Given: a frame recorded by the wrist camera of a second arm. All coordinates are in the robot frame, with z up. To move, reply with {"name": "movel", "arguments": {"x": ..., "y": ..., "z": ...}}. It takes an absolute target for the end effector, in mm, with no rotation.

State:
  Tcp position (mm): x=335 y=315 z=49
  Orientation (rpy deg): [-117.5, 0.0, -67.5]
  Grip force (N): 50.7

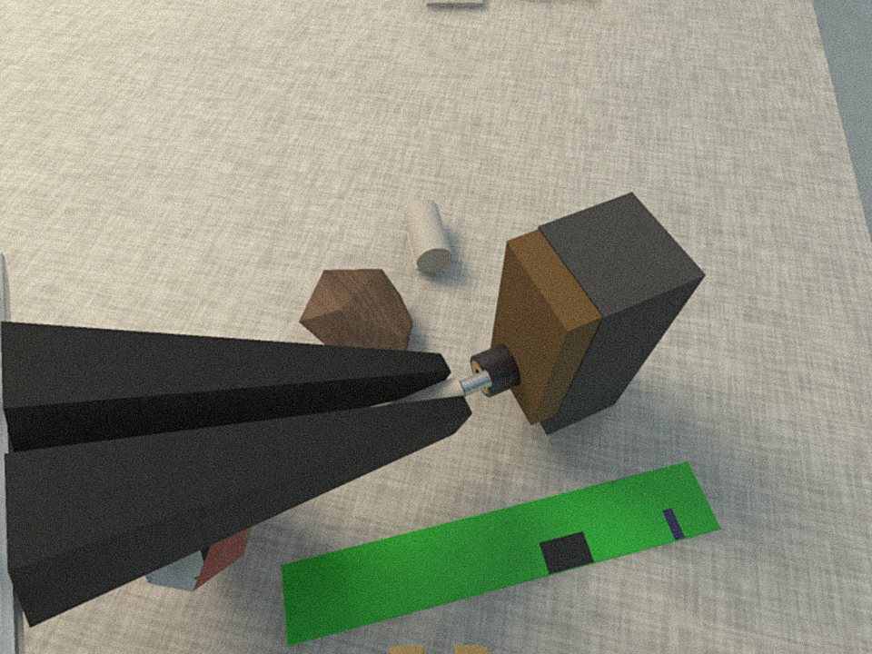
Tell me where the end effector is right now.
x=335 y=315 z=49
